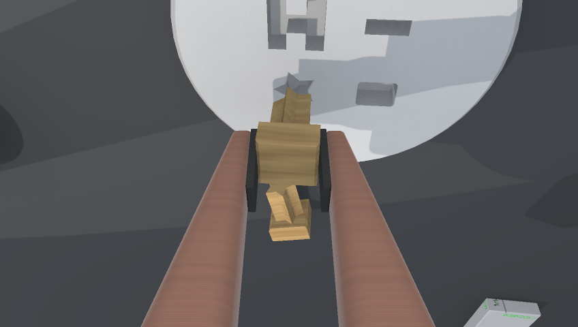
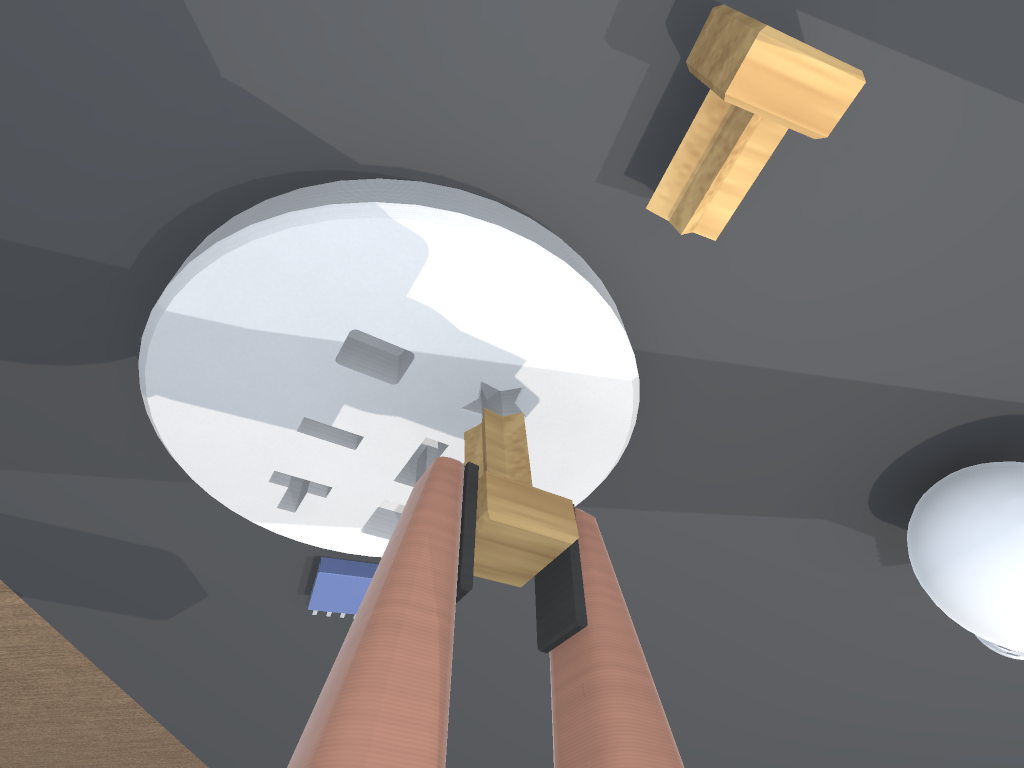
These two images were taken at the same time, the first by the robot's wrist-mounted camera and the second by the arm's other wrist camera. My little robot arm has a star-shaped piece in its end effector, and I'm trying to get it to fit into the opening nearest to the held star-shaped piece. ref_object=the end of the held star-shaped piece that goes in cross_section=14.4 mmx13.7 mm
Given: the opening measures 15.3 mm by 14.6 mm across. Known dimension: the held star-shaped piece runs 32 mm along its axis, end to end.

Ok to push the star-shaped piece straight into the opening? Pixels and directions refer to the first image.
Yes. It's lined up and straight, so push it straight in.
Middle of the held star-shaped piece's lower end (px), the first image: (293, 103)
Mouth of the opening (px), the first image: (295, 90)
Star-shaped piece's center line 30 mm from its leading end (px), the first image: (287, 161)
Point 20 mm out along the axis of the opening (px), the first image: (291, 125)
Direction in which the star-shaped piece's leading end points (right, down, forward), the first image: [0.07, -0.71, 0.70]
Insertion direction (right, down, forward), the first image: [0.07, -0.71, 0.70]
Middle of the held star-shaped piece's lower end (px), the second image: (497, 429)
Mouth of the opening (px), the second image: (495, 406)
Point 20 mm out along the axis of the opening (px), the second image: (500, 473)
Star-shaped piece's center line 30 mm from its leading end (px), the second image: (505, 546)
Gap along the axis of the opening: 7.5 mm
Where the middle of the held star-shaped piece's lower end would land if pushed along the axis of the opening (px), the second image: (496, 405)
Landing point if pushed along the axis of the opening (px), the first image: (295, 91)
